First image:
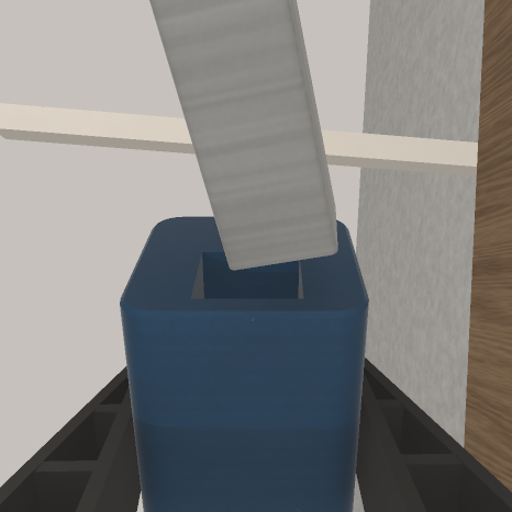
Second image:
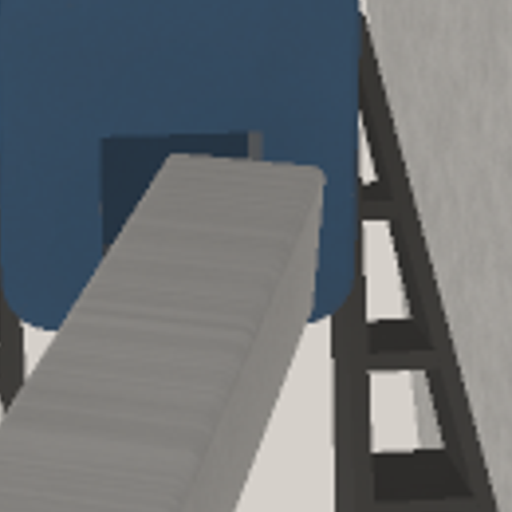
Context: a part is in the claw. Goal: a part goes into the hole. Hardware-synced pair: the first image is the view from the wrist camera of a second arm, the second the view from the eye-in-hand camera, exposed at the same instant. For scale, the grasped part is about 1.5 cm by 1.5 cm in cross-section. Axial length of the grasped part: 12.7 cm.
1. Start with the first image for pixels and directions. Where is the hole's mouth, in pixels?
(249, 273)
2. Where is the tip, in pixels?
(284, 235)
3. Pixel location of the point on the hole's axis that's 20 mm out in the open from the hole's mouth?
(247, 141)
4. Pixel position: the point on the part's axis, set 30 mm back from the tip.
(233, 21)
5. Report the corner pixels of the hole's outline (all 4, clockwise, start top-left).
(202, 252), (299, 252), (303, 298), (190, 298)
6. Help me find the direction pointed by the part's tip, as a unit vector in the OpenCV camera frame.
[0.22, 0.84, 0.49]
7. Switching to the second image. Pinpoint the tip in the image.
(239, 235)
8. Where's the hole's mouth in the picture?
(181, 213)
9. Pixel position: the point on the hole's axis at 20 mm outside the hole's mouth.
(189, 264)
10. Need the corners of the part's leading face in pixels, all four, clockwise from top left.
(166, 152), (325, 167), (311, 317), (157, 300)
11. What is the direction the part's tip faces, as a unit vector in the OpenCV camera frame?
[0.29, -0.43, 0.85]
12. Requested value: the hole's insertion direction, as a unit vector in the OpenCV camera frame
[0.08, -0.35, 0.93]
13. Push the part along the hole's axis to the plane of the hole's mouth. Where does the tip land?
(235, 219)
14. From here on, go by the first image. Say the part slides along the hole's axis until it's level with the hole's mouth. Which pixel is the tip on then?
(284, 276)
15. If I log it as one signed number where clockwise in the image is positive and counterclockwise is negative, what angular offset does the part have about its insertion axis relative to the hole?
4°
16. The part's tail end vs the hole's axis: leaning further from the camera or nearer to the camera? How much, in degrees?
nearer, 5°
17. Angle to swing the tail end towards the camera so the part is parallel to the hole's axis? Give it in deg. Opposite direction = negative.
-5
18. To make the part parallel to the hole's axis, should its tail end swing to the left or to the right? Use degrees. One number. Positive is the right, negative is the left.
13
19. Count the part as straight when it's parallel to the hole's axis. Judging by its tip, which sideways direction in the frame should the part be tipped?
Left
